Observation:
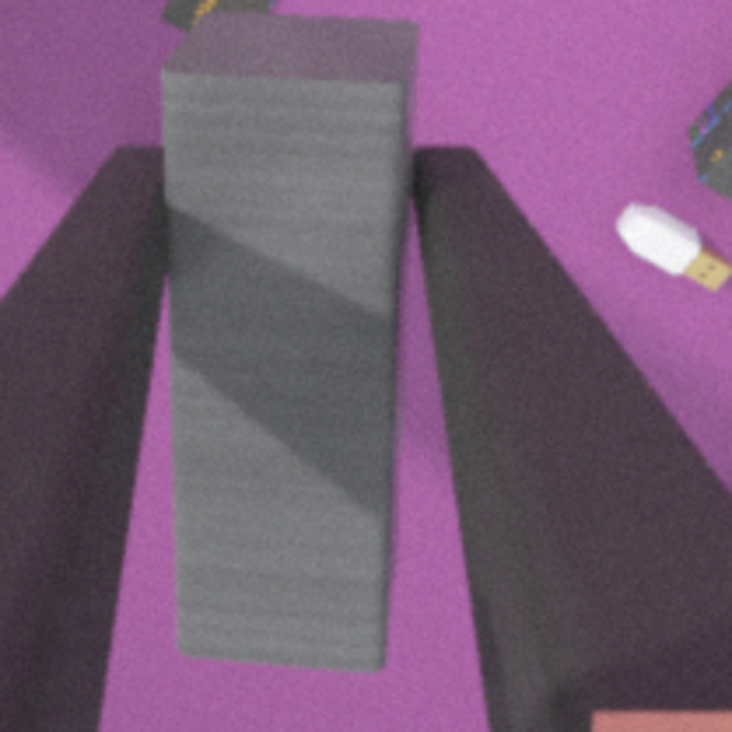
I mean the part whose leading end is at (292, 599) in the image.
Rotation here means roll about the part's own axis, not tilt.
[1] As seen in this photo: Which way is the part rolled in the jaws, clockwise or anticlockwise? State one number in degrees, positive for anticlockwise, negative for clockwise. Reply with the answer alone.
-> -7

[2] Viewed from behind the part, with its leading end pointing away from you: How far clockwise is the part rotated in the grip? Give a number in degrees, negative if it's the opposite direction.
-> 7

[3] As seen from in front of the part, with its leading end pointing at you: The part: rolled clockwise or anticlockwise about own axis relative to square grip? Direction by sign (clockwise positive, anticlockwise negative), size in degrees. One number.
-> -7
